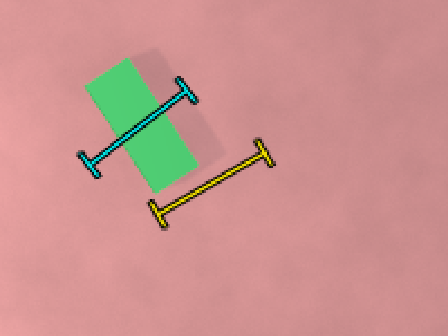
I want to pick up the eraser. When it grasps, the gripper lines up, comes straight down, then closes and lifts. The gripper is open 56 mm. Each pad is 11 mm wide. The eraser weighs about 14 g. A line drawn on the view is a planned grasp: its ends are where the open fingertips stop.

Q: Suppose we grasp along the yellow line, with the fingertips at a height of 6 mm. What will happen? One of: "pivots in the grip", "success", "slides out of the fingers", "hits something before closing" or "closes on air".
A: closes on air
